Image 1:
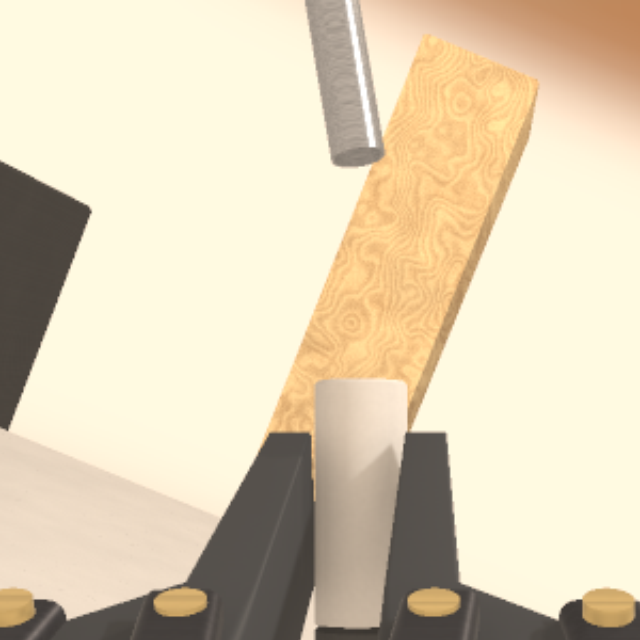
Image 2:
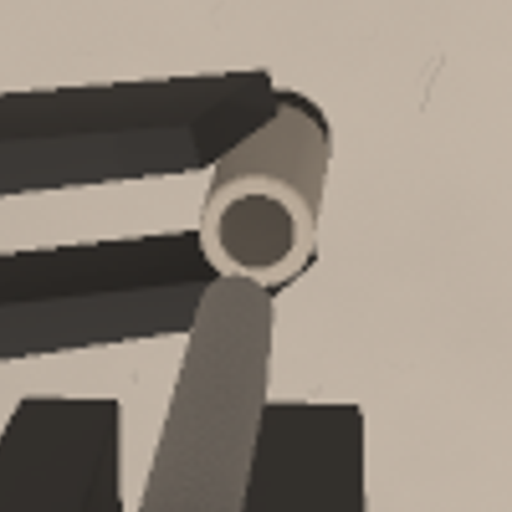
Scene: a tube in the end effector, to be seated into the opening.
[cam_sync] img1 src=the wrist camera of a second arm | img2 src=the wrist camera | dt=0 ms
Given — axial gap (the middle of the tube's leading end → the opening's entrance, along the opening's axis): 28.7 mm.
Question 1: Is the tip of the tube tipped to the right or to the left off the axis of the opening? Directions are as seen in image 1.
right
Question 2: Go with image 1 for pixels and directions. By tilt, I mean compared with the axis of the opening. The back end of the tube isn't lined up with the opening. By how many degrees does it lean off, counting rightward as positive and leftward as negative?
-9.2°
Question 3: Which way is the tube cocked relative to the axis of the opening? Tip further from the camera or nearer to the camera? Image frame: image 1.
nearer
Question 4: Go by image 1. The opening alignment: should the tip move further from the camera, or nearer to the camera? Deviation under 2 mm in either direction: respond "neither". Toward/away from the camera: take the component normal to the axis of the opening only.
neither
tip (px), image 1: [358, 157]
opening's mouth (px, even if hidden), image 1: [360, 381]
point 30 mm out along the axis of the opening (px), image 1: [360, 146]
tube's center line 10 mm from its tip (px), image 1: [345, 82]
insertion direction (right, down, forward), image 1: [0.00, 1.00, 0.02]
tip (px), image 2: [236, 311]
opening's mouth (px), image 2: [256, 231]
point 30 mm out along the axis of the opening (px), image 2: [235, 318]
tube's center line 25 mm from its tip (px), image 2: [230, 344]
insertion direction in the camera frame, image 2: [-0.02, -0.34, 0.94]
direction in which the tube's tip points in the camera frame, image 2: [-0.08, -0.16, 0.98]
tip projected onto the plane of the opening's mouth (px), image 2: [256, 229]
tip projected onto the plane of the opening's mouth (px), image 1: [358, 381]
